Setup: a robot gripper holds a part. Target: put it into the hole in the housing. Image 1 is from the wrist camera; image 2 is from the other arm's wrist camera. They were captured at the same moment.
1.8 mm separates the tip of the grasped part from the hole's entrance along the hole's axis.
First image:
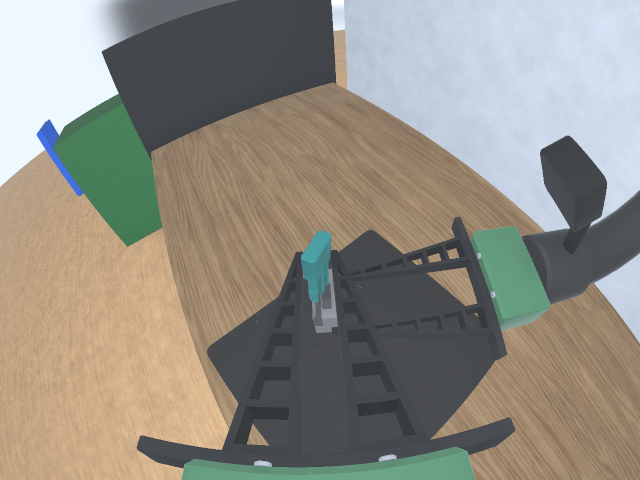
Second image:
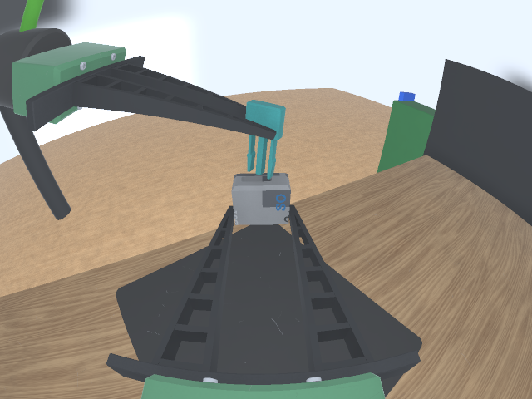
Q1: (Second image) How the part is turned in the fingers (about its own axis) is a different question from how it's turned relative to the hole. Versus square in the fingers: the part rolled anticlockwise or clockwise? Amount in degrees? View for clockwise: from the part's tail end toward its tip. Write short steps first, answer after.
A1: Across its tip, its midline runs from (249, 169) to (271, 177)
Square in the fingers, that would run from (247, 172) to (272, 174)
So it's rolled about 29° clockwise
=> clockwise, 29 degrees
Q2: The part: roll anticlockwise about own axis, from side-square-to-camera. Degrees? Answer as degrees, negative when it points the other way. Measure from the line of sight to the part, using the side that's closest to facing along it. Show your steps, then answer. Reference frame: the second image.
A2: Across its tip, its midline runs from (249, 169) to (271, 177)
Square to the camera, that would run from (247, 172) to (272, 174)
So it's rolled about 26° clockwise
=> -26
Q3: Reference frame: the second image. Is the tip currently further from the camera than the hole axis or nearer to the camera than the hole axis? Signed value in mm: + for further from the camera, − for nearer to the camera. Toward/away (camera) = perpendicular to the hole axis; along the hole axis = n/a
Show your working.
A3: The second image: tip at (260, 173), hole at (256, 178)
The first image: tip at (319, 291), hole at (326, 295)
Let g be the gap along the axis, d the offset away from the second image's camera, and s the offset to the right in the second image
s ≈ 2.5 mm
In the second image it looks 3.6 mm out along the axis: 0.85 g + 0.52 d = 3.6
In the first image it looks -4.0 mm across the axis (right is positive): -1.0 d + 0.04 s = -4.0
Solving: g = 1.7 mm, d = 4.1 mm
=> 4.1
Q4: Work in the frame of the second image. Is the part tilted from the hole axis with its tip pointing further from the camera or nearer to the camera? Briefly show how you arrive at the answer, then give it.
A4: Tip at (260, 173)
30 mm back along its center line: (263, 132)
If it were straight, that would be at (259, 131)
The difference has a component of 0.8 px nearer to the camera
At about 0.55 px/mm, that's 0.8 / 0.55 = 1.5 mm
Its tail end leans asin(1.5 / 30) = 3° that way, so its tip points further from the camera
=> further
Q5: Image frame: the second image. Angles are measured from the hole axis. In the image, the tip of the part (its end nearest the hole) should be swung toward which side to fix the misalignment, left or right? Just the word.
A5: right
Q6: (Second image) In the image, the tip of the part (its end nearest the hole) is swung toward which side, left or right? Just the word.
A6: left
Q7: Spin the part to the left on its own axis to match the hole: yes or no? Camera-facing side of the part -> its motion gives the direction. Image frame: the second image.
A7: no
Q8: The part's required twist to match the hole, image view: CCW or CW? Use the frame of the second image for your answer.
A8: CCW
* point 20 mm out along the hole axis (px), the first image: (324, 281)
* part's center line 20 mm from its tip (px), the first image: (318, 274)
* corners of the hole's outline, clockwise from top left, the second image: (241, 176), (271, 176), (271, 181), (241, 181)
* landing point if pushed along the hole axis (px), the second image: (260, 175)
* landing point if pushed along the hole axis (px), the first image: (319, 292)
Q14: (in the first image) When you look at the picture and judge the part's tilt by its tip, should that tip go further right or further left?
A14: The tip should go further right.
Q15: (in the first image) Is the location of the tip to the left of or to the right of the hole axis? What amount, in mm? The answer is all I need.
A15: left, 3.9 mm
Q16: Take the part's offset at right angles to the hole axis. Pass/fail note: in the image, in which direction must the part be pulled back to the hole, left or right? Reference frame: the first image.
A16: Right
